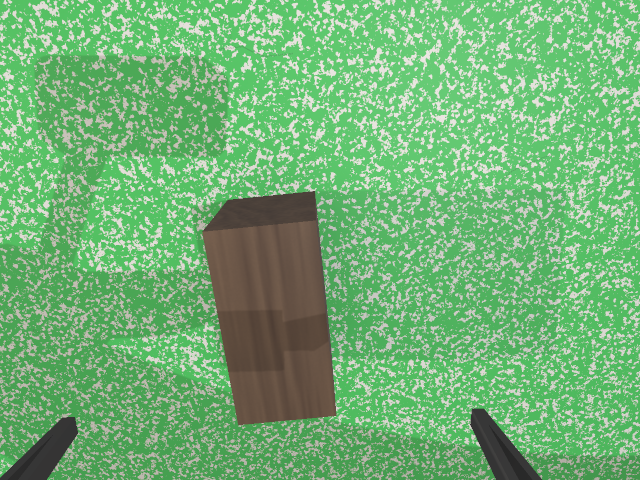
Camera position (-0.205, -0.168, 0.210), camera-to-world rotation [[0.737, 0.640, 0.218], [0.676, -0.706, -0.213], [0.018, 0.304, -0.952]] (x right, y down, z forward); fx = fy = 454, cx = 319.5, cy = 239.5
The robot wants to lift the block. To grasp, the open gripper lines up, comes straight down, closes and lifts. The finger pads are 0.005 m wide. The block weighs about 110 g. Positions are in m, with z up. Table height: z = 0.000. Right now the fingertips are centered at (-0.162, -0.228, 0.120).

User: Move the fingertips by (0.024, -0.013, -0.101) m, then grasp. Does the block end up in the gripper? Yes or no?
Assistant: Yes
